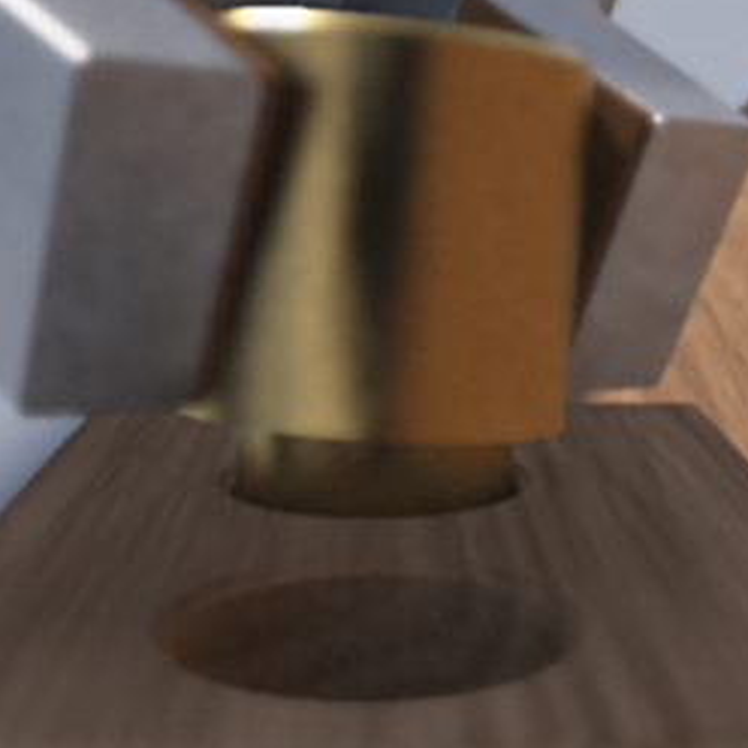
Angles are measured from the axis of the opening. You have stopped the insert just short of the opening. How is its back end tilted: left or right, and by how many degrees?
Right, 4°
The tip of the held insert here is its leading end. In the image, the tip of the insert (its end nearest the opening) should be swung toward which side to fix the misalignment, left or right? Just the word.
right
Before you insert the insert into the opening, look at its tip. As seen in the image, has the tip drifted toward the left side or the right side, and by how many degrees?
The left side, 4 degrees
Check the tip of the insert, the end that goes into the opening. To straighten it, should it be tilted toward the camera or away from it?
Away from it
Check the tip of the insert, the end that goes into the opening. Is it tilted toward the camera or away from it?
Toward the camera
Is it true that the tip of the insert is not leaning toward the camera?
No
